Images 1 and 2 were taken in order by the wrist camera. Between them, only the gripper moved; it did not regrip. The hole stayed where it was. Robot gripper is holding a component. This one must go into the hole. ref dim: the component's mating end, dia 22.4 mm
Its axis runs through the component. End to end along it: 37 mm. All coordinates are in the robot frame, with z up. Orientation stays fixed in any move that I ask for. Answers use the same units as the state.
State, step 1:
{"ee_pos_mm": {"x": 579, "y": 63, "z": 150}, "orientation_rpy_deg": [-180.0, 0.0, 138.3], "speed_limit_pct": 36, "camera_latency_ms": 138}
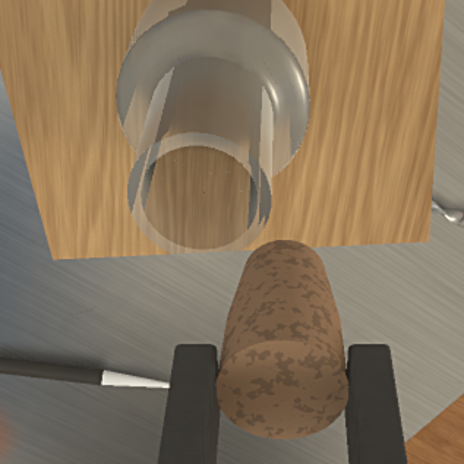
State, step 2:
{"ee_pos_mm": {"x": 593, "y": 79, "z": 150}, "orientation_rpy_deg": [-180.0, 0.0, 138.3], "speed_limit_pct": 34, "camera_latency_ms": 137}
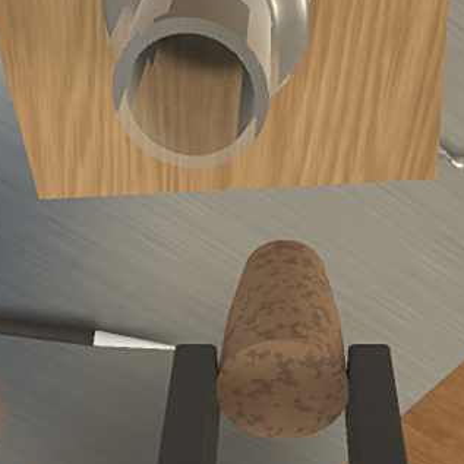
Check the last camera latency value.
137 ms
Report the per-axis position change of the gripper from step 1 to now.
{"x": 14, "y": 16, "z": 0}
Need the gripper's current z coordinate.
150
